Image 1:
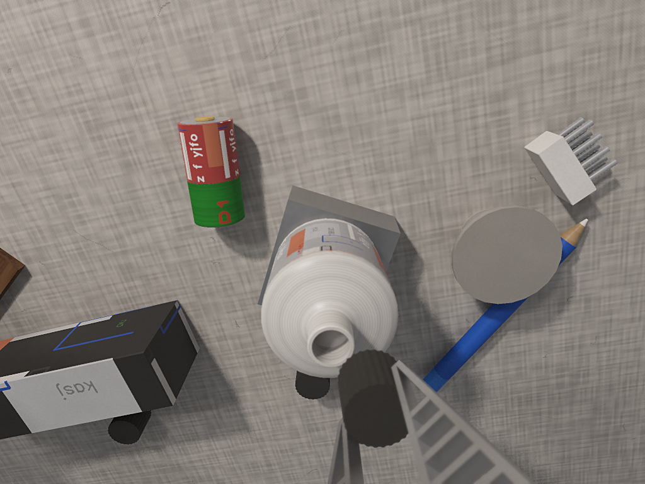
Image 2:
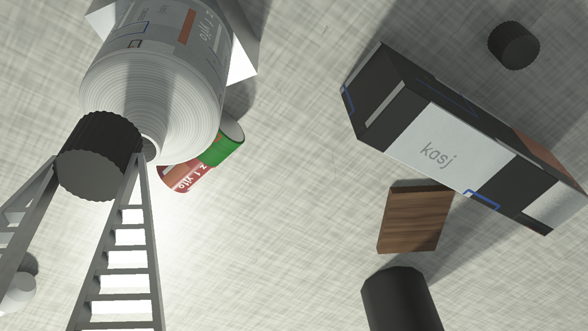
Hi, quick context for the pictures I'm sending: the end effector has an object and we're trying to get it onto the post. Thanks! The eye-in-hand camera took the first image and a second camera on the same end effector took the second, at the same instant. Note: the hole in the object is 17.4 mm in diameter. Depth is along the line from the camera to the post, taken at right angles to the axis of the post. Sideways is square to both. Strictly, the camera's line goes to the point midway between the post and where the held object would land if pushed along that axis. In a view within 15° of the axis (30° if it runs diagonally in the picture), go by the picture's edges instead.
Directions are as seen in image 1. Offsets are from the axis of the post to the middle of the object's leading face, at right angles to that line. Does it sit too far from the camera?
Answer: Yes.
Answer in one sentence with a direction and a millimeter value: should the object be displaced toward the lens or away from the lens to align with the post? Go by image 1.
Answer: It should be displaced 7 mm toward the lens.
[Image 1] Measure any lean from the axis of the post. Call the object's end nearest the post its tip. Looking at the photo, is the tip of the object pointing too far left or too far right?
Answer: It's pointing too far left.
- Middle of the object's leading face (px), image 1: [369, 378]
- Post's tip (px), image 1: [331, 347]
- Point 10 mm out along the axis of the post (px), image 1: [331, 363]
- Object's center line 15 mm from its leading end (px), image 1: [378, 407]
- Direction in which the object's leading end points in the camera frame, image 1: [-0.04, -0.26, 0.96]
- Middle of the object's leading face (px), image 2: [110, 137]
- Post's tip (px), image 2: [137, 149]
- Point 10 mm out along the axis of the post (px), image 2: [130, 168]
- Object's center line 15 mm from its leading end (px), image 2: [93, 168]
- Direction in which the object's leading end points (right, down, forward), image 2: [0.04, -0.66, 0.75]
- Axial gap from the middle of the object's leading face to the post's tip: 10 mm
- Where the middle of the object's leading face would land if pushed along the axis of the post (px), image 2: [118, 119]
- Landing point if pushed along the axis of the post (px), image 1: [366, 361]
